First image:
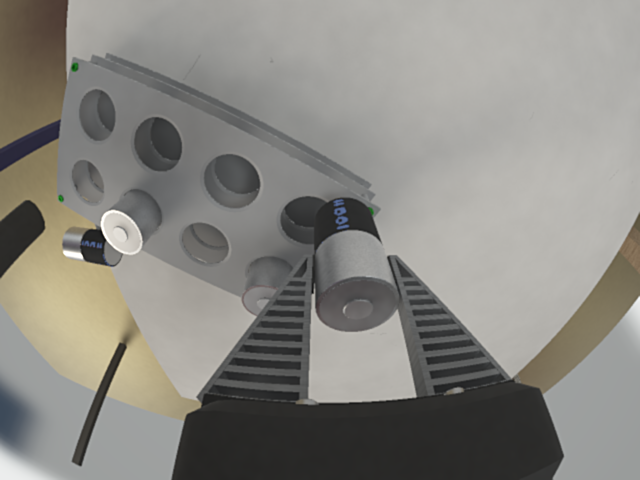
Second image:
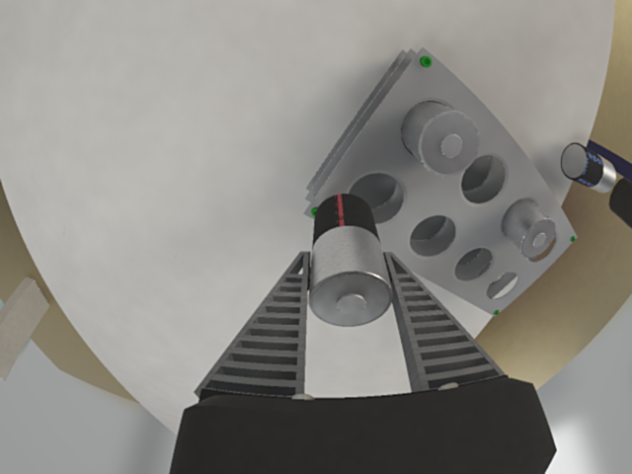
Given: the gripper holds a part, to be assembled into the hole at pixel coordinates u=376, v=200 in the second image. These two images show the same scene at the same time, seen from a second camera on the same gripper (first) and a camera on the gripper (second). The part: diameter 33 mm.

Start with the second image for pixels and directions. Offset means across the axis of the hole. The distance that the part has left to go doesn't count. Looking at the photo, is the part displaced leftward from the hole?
Yes
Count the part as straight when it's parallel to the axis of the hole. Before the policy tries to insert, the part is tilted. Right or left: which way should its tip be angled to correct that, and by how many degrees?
Left, 2 degrees
